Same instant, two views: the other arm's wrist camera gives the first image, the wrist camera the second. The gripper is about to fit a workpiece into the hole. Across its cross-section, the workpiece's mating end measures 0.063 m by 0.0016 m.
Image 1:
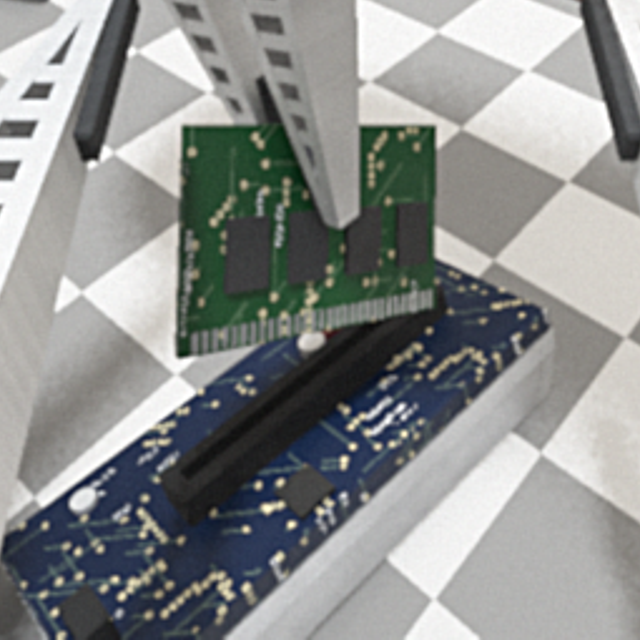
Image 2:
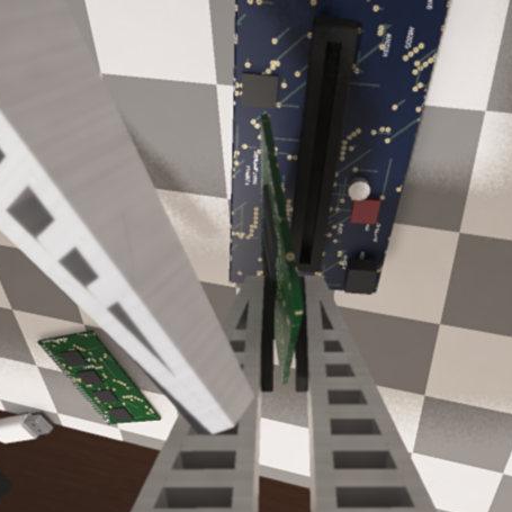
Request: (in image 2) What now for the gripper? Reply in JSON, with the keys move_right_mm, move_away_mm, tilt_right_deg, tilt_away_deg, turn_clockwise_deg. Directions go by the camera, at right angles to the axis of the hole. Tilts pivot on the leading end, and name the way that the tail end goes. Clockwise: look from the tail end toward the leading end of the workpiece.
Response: {"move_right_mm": 13.5, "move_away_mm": 3.5, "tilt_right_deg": -10, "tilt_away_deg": -29, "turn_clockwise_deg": 5}
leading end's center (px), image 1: [320, 330]
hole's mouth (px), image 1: [312, 372]
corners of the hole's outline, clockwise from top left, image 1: [178, 471], [413, 283], [424, 289], [187, 481]
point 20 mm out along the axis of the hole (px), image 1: [288, 297]
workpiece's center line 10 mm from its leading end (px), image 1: [321, 276]
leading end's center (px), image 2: [263, 198]
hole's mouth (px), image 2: [317, 168]
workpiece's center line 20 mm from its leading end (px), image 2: [276, 275]
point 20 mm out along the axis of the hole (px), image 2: [320, 210]
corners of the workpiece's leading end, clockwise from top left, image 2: [260, 117], [268, 116], [266, 250], [260, 251]
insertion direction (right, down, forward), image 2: [0.00, -0.68, 0.73]
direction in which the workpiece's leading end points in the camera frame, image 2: [-0.16, -0.94, 0.31]
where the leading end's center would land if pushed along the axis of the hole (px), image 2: [266, 156]
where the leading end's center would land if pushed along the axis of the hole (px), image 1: [345, 409]

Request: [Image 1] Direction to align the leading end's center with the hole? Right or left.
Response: left

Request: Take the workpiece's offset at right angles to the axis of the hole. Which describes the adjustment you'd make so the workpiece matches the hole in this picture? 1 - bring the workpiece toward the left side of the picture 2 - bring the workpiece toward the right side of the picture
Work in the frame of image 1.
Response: 1
